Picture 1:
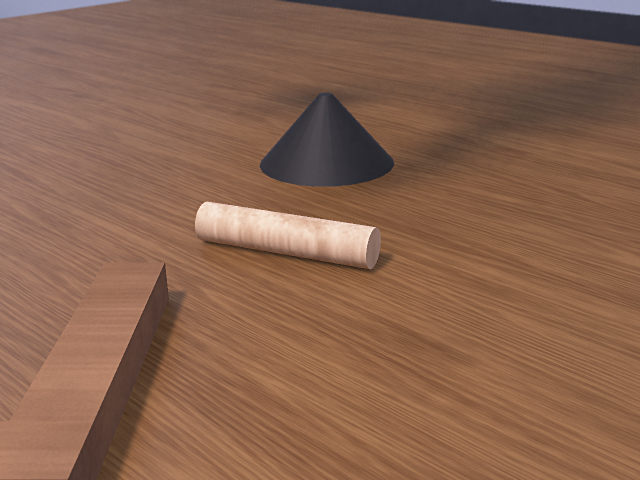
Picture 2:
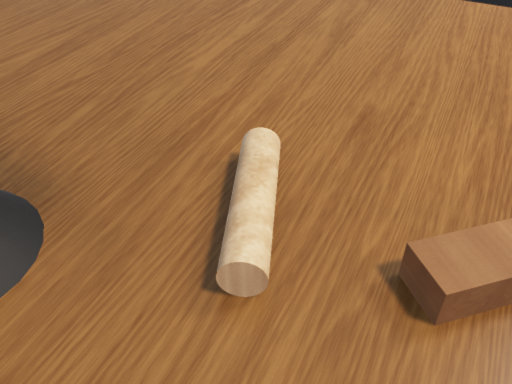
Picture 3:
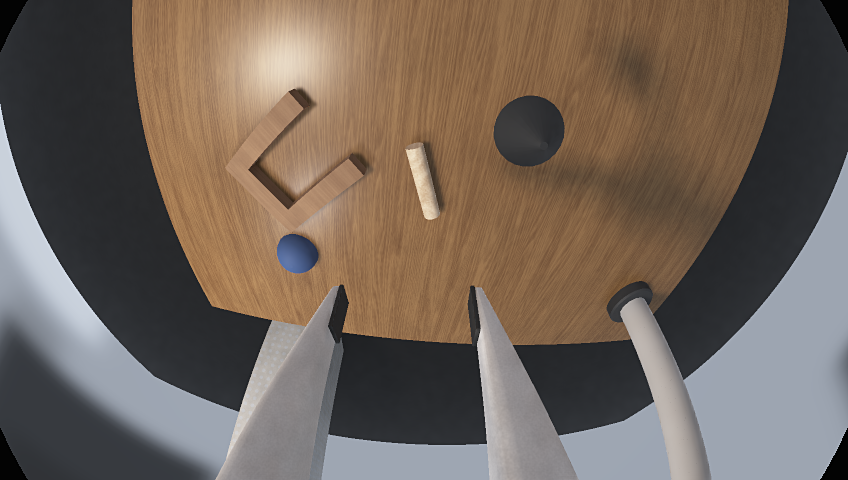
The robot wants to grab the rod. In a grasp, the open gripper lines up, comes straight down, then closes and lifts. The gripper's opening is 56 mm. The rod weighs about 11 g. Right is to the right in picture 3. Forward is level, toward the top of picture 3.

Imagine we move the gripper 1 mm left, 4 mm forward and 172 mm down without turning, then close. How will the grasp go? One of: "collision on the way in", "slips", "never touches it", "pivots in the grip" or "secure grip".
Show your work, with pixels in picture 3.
Open fingertips: (386, 150) and (446, 149)
Their height above the table: 8 mm
Way in: clear.
The fingers overlap it by 9 mm from their tips.
Width at the pads: 18 mm
Once gripped, the pads press on it about 5° from head-on.
Weight: about 11 g
Center of mass: (423, 182), 36 mm horizontally from the middle of where it's gripped
The pads can hold that.
Answer: secure grip

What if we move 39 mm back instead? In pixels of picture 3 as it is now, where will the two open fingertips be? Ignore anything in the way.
(360, 339) and (460, 340)

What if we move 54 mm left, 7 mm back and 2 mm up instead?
(253, 299) and (352, 305)

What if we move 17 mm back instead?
(352, 315) and (465, 316)

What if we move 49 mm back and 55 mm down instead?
(374, 281) and (453, 281)

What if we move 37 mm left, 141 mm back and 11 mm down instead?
(341, 385) and (404, 389)

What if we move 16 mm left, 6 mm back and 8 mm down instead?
(321, 288) and (432, 291)

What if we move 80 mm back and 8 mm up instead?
(369, 380) and (455, 382)

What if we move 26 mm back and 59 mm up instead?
(337, 435) and (471, 440)
